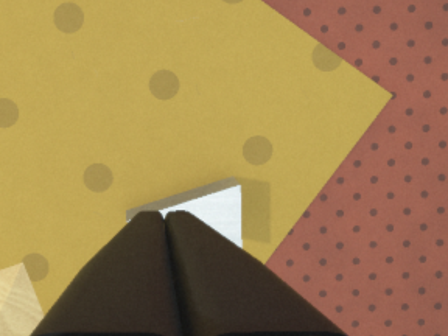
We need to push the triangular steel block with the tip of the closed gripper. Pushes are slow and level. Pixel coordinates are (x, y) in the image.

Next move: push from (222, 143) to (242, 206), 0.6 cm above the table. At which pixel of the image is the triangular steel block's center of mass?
(200, 213)

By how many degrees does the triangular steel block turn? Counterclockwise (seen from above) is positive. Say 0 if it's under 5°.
-48
